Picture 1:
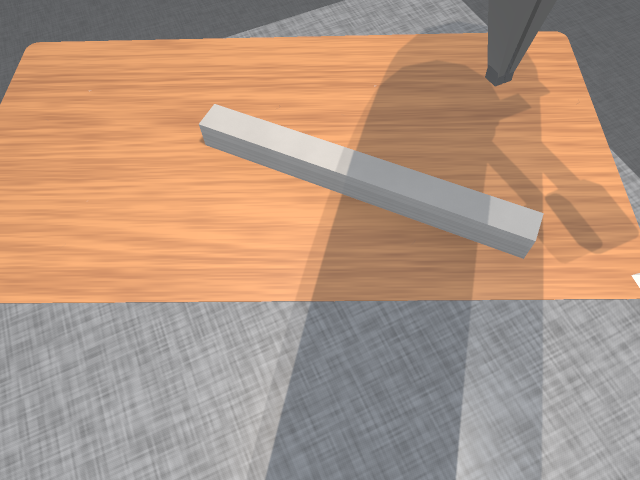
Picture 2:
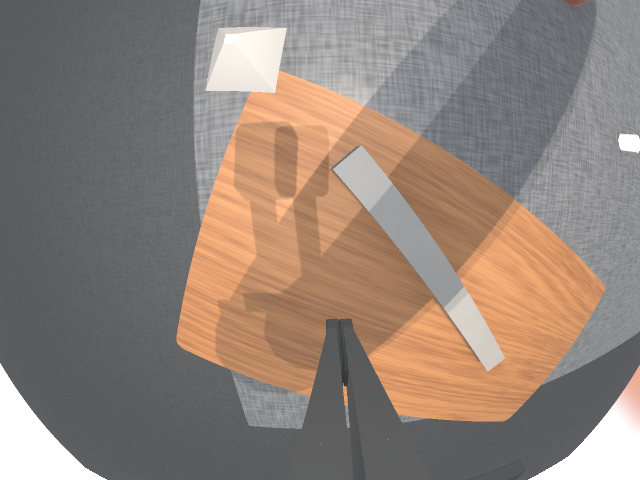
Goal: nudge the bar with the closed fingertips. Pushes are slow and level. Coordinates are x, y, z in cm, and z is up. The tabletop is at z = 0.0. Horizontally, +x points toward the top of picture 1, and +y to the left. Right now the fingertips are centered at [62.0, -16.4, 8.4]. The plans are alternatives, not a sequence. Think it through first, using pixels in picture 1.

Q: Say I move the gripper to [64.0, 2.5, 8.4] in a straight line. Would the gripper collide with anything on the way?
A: Path of the gripper's tip: [498, 78] to [233, 65]
Height above the table: 8.4 cm to 8.4 cm
Nothing is in the way.
Answer: No

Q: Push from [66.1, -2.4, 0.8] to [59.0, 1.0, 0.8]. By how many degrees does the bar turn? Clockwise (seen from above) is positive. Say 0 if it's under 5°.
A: Center of mass: [358, 175]
Path: [305, 116] to [262, 183]
Looking along the push, its line passes 6.9 cm right of the center of mass.
Pushing on the right turns it counterclockwise.
Answer: -21

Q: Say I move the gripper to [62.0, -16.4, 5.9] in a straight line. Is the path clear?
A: Path of the gripper's tip: [498, 78] to [488, 104]
Height above the table: 8.4 cm to 5.9 cm
Nothing is in the way.
Answer: Yes.
